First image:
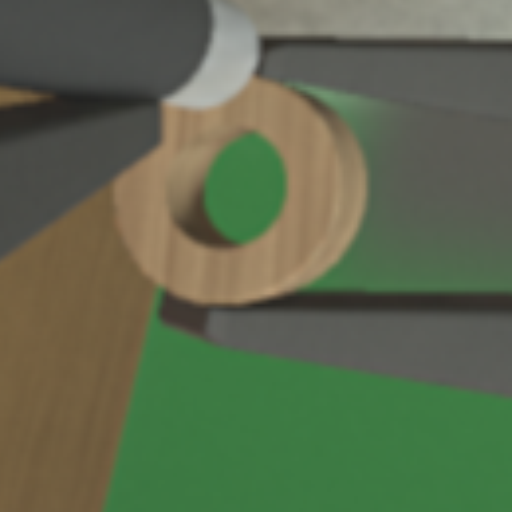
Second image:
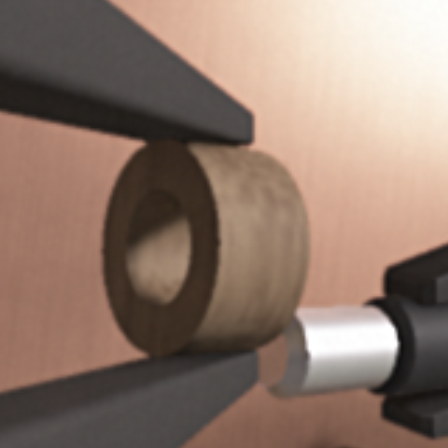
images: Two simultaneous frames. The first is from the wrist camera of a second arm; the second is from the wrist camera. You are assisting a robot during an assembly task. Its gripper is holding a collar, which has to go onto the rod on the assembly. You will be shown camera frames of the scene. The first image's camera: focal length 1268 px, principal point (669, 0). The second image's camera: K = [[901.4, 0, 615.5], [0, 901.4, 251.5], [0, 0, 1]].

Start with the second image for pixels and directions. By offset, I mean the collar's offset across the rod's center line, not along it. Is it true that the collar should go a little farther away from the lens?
Yes
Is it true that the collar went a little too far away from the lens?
No
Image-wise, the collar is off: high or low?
High
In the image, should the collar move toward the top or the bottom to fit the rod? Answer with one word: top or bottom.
bottom
